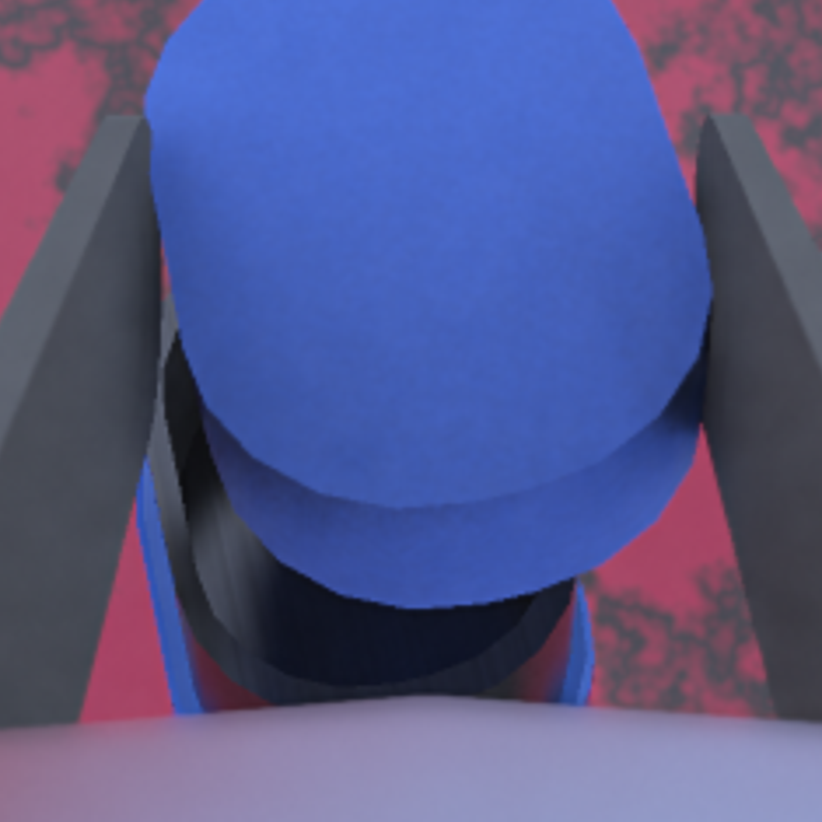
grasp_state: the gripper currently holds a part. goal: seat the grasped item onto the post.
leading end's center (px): [431, 305]
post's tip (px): [353, 452]
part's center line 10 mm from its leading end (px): [421, 218]
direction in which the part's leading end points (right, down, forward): [0.06, 0.59, 0.80]
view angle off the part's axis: 33 degrees
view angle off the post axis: 29 degrees
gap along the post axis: 14.6 mm
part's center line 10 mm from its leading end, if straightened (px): [431, 219]
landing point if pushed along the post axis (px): [431, 417]
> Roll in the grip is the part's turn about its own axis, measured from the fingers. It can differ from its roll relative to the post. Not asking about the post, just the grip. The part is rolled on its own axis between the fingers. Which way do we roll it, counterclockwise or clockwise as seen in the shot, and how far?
Clockwise, 12°
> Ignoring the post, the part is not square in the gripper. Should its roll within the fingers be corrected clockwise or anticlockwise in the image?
Clockwise
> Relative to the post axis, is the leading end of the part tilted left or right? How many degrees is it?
right, 4 degrees
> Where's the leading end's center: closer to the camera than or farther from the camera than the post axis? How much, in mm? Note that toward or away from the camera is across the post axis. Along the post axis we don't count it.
farther, 2.6 mm
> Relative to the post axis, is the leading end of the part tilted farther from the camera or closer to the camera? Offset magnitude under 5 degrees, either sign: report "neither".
neither
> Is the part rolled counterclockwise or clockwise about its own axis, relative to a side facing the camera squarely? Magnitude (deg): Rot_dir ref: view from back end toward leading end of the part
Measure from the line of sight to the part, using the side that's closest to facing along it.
counterclockwise, 7 degrees
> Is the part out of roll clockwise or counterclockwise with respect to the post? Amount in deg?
clockwise, 1 degree
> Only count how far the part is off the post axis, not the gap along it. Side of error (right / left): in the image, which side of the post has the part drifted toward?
Right
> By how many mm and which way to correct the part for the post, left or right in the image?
5.5 mm left
